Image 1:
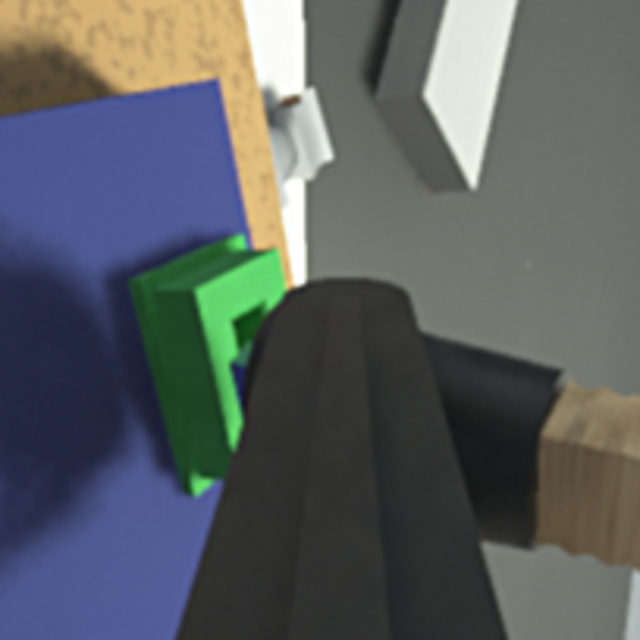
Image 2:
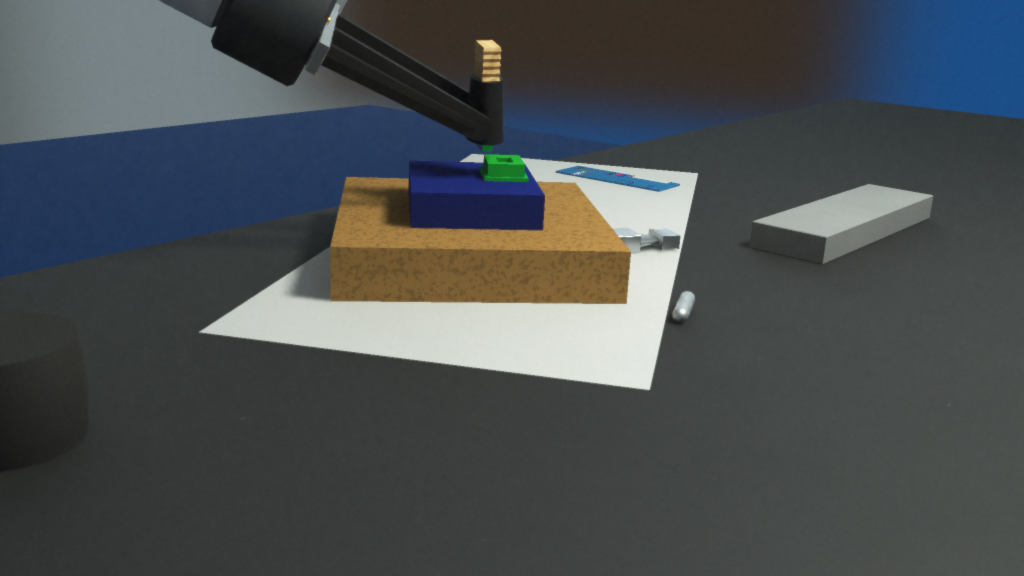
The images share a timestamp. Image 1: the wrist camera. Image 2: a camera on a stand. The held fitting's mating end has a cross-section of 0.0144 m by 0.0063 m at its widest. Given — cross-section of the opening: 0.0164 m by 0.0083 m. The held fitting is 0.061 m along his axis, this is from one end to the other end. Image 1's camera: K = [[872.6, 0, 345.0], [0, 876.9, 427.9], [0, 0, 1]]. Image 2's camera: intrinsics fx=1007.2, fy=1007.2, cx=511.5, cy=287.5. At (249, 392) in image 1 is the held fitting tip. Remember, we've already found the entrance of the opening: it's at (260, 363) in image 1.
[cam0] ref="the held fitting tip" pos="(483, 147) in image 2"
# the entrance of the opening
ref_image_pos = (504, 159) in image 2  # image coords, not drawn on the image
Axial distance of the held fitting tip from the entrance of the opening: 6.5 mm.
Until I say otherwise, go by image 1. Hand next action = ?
Tilt the held fitting's back end 9° up in the image and 3° closer to the camera, pivoting on its leading end. Turn it 12° clockwise, as seen from its back end. Move the held fitting 4 mm up in the image and 12 mm farther from the camera. Then slide it straight in.

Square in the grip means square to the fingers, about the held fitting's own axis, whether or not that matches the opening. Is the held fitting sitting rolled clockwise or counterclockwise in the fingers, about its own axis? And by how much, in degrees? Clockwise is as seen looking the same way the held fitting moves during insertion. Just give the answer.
counterclockwise, 12°

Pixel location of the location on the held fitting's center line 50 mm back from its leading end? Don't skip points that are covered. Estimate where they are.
(618, 480)

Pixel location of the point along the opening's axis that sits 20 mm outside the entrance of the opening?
(376, 366)

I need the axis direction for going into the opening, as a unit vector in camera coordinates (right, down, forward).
[-0.87, -0.06, 0.48]

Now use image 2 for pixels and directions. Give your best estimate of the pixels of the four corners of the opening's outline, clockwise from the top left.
(495, 156), (509, 157), (512, 162), (498, 161)

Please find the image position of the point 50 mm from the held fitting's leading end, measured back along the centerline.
(487, 63)

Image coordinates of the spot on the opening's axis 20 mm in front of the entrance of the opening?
(505, 125)

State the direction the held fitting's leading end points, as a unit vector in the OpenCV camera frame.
[-0.05, 0.89, 0.46]

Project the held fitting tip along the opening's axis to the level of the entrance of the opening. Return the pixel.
(483, 158)

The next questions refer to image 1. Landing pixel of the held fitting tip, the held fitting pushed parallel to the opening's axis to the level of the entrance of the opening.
(211, 390)

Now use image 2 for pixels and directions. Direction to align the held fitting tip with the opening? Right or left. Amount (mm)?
right, 12 mm
